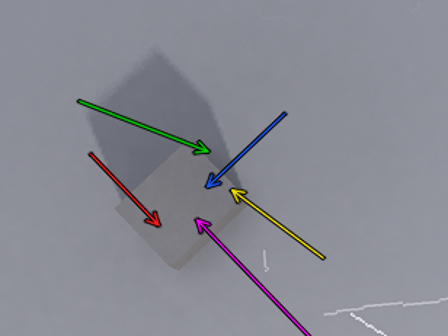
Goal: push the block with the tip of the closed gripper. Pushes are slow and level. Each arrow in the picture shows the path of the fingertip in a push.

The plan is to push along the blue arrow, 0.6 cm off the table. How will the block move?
It slides along with almost no turn.
